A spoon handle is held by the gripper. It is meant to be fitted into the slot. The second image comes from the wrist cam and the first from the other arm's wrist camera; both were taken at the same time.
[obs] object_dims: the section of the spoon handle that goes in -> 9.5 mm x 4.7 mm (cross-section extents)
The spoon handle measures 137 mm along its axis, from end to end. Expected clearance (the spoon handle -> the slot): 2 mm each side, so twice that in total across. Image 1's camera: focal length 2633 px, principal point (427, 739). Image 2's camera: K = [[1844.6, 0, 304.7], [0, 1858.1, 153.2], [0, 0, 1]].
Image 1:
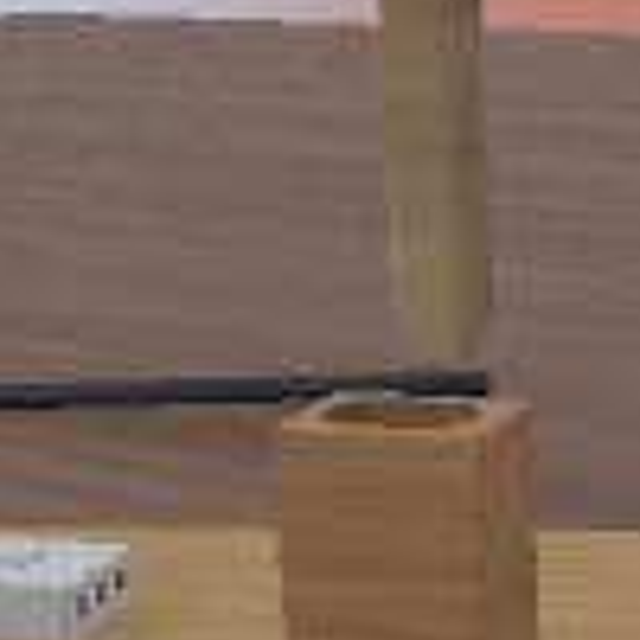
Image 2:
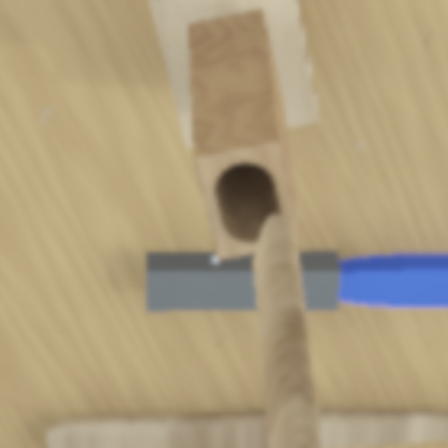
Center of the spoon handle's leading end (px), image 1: (445, 354)
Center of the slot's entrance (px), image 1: (401, 413)
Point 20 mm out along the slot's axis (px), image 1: (388, 158)
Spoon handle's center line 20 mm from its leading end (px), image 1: (434, 96)
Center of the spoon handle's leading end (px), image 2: (272, 231)
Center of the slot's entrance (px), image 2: (248, 203)
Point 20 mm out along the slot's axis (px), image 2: (254, 279)
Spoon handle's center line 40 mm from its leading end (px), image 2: (290, 402)
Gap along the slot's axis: 4.3 mm
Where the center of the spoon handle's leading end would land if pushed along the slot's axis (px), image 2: (271, 216)
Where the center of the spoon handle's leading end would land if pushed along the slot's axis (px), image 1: (448, 407)
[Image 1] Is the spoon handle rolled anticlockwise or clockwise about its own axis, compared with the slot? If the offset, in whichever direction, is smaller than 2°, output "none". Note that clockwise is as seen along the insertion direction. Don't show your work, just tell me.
Clockwise
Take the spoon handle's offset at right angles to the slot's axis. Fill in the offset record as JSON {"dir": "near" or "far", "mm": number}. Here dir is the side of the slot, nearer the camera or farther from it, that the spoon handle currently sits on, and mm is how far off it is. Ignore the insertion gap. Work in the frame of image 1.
{"dir": "far", "mm": 1.4}
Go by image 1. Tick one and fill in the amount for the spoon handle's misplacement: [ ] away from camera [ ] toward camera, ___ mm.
Away from camera, 1.4 mm
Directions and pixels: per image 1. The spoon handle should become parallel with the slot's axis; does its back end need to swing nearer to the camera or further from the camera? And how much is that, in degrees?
0°
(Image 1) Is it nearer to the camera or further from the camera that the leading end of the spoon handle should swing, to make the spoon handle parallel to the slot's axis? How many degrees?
0°
